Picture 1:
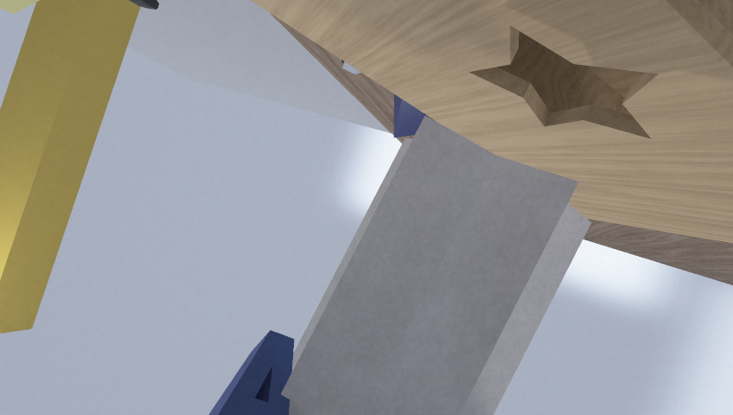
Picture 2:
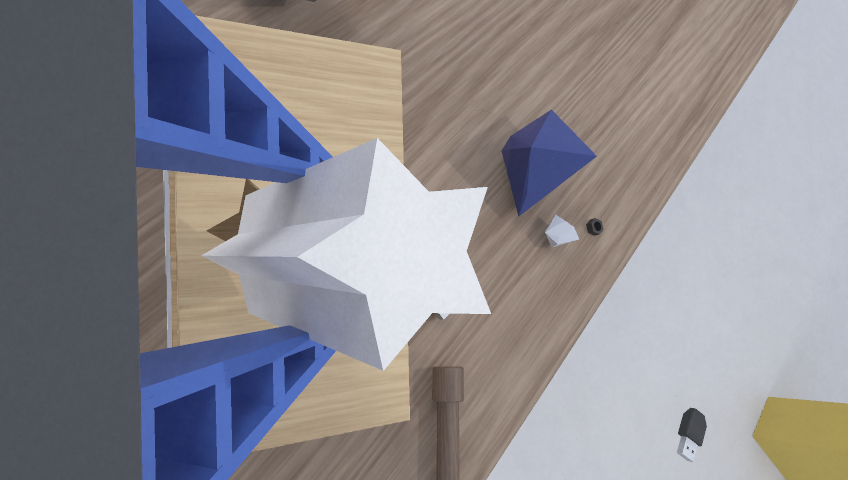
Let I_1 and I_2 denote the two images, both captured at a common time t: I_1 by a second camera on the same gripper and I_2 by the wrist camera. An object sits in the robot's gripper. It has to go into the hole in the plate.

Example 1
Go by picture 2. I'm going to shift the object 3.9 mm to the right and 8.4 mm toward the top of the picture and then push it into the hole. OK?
Not yet. Swing the object's back end 2.5 degrees to the left, pivoting on its leading end. Then make that move, and push it straight in.
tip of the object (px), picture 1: (494, 170)
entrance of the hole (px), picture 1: (560, 91)
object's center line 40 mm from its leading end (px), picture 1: (388, 375)
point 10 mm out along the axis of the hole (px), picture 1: (538, 137)
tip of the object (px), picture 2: (266, 253)
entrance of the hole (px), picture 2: (265, 230)
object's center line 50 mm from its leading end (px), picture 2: (318, 253)
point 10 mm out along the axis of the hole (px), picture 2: (271, 229)
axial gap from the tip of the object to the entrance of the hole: 21.4 mm
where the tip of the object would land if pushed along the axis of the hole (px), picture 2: (253, 253)
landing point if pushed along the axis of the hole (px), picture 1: (546, 63)
